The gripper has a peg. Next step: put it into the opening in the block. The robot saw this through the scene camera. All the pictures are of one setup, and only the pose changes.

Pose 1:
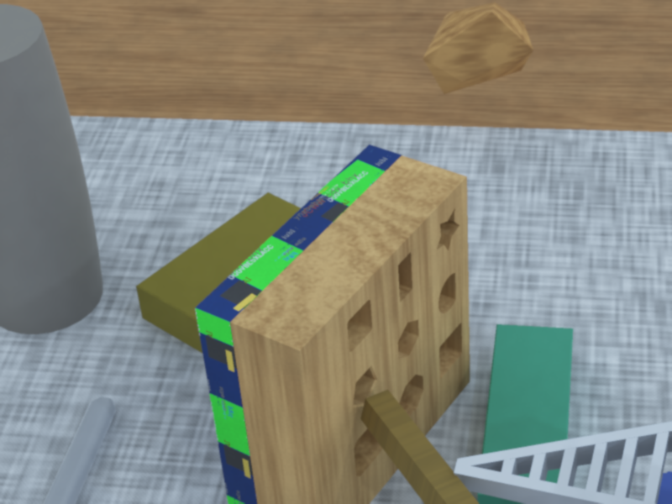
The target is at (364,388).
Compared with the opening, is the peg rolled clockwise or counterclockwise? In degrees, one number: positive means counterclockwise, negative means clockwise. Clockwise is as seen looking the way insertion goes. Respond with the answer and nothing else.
0

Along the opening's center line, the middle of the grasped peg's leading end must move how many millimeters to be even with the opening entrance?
5.1 mm

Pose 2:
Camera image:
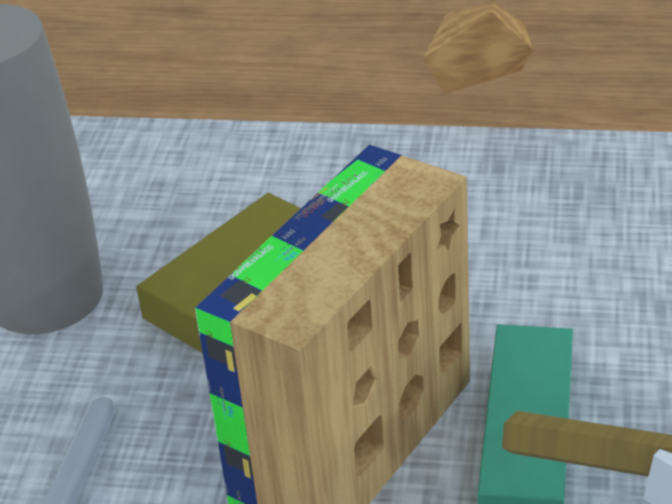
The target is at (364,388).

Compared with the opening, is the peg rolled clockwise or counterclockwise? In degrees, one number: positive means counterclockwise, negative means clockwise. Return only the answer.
-16

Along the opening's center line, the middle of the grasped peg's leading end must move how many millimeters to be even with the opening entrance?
58.0 mm

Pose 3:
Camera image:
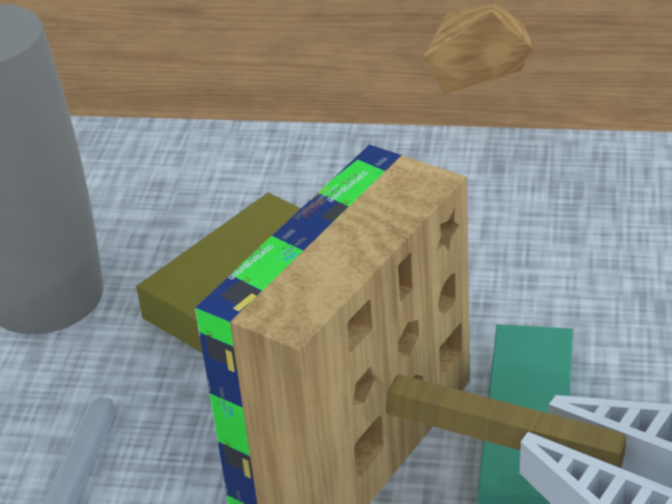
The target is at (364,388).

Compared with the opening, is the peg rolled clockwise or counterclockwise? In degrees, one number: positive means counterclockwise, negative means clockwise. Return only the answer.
4

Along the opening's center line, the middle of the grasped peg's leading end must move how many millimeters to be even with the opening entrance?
11.4 mm

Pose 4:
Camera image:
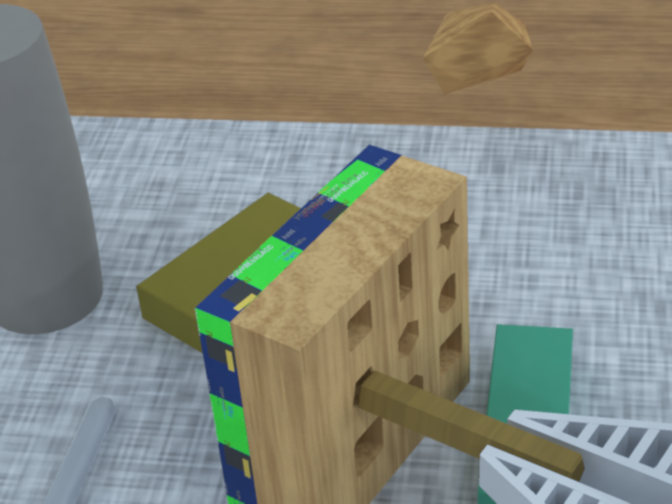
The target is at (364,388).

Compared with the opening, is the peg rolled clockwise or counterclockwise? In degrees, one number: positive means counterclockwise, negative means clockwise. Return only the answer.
0

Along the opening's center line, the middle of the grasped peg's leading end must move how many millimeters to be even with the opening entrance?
1.0 mm

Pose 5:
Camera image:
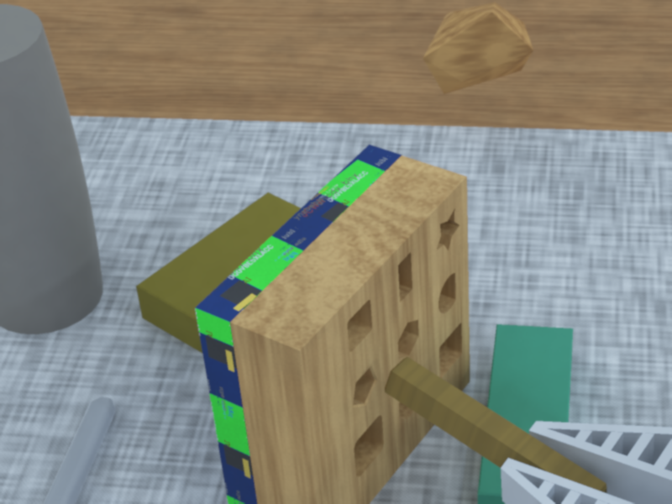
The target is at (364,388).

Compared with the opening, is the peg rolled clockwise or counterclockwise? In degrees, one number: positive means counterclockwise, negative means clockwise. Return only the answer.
0

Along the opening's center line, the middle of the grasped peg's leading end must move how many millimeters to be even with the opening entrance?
13.3 mm

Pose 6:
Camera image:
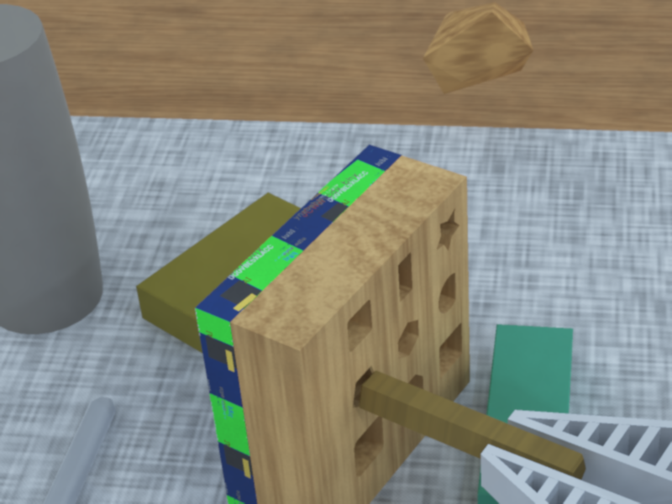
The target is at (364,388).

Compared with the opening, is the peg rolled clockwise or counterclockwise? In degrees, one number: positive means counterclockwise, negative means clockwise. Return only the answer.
0

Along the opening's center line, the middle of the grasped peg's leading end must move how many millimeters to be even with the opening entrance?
1.3 mm

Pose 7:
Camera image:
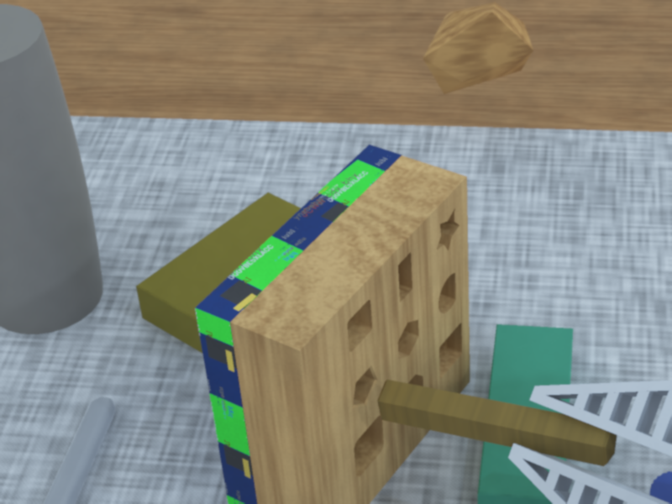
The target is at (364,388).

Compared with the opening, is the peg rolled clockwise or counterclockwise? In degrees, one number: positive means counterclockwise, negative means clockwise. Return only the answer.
19

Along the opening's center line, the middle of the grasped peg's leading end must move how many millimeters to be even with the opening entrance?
9.4 mm

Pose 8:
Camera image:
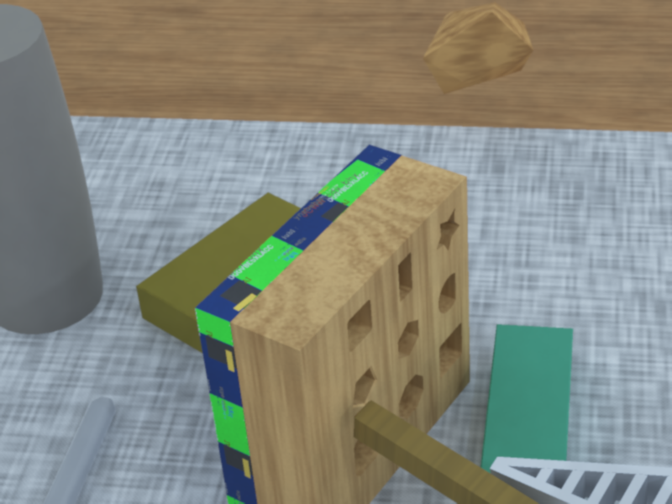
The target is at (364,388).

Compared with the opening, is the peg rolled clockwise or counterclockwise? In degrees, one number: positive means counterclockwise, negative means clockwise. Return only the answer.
12

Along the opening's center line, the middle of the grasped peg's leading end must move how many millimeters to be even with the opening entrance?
7.2 mm
